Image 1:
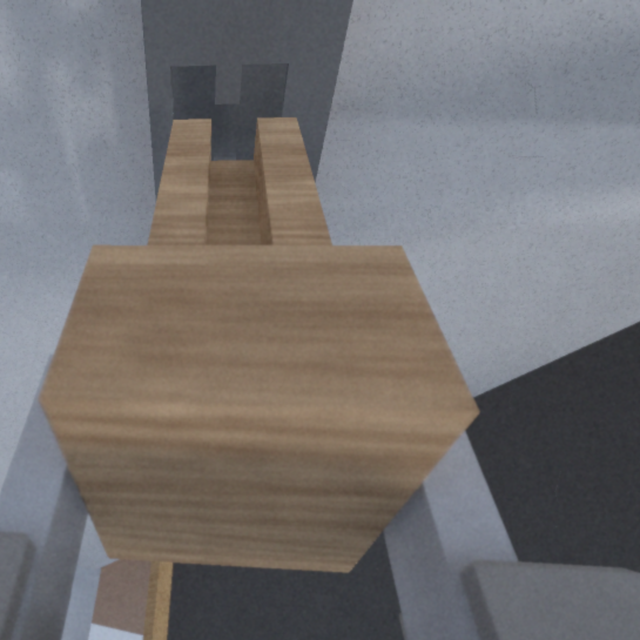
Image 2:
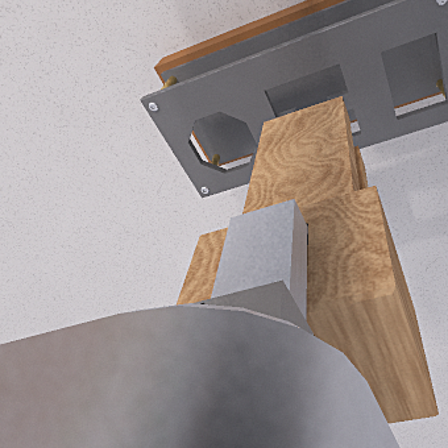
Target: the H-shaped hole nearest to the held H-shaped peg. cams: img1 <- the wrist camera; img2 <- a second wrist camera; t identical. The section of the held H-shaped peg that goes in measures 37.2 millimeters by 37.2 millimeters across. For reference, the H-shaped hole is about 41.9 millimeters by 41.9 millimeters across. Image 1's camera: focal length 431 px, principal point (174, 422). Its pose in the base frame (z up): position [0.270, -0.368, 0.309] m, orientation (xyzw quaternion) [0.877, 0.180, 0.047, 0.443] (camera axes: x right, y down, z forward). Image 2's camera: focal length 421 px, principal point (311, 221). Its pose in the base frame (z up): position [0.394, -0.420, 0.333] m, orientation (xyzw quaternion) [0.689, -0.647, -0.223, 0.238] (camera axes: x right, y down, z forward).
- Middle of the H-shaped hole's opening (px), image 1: (225, 132)
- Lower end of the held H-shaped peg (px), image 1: (230, 181)
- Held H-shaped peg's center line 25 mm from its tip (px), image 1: (231, 217)
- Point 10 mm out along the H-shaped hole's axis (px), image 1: (225, 142)
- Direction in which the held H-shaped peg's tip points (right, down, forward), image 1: [0.07, -0.79, 0.61]
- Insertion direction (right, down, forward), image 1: [0.08, -0.79, 0.60]
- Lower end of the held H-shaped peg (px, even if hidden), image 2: (316, 143)
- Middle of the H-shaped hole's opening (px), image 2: (314, 113)
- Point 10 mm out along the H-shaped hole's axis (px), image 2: (314, 121)
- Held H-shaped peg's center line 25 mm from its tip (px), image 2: (315, 171)
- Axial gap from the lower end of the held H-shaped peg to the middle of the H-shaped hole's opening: 40 mm
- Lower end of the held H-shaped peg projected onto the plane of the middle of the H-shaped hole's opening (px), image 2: (315, 109)
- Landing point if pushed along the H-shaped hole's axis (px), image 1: (230, 135)
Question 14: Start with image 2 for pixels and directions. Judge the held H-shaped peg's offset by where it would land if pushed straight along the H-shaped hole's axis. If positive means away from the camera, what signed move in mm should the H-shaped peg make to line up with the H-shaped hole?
+2 mm
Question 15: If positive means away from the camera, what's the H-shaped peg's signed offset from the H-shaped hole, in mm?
-2 mm
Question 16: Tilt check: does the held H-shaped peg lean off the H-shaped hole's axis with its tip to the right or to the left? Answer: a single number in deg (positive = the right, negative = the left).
+1
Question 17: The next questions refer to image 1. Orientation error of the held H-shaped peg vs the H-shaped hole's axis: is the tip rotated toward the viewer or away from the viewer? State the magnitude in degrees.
Away, 1°
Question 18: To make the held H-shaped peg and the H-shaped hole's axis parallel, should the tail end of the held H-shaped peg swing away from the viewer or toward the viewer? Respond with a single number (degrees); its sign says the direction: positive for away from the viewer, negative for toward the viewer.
+1
